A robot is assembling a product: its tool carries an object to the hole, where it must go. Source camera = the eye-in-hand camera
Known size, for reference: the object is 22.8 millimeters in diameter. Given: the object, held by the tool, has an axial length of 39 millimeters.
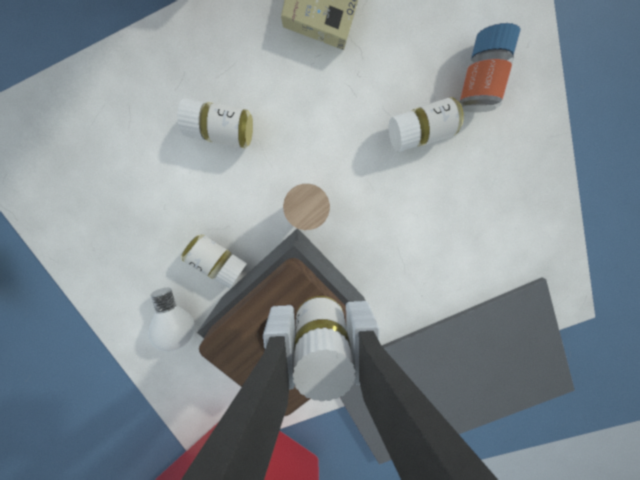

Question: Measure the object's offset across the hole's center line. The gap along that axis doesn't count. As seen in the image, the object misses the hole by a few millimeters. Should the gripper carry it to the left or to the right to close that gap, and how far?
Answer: To the left, 19.7 mm

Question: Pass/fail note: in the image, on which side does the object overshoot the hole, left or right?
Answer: Right

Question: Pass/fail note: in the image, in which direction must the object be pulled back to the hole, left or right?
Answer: Left

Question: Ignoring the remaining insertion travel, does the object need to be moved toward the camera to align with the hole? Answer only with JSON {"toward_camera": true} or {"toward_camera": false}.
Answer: {"toward_camera": false}
